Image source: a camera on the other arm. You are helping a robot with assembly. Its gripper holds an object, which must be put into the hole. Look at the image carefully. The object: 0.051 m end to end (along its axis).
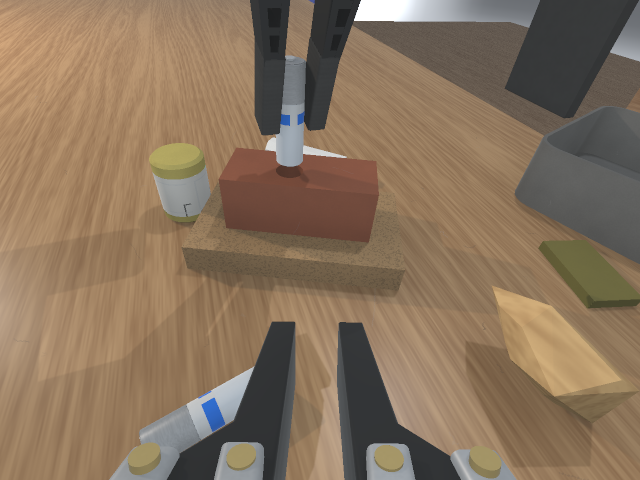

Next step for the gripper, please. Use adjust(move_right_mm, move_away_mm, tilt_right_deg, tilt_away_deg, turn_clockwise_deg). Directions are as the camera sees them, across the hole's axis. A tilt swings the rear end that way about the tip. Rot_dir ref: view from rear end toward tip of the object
adjust(0.0, 0.0, 0, 0, 0)
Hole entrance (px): [289, 170]
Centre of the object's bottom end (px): [289, 160]
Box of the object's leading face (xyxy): [276, 153, 302, 167]
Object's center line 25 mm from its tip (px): [289, 115]
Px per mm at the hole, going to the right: 1.8
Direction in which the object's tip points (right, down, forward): [-0.06, 0.74, 0.67]
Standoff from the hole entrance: 6.4 mm
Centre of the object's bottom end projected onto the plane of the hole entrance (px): [289, 170]
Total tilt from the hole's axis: 0°
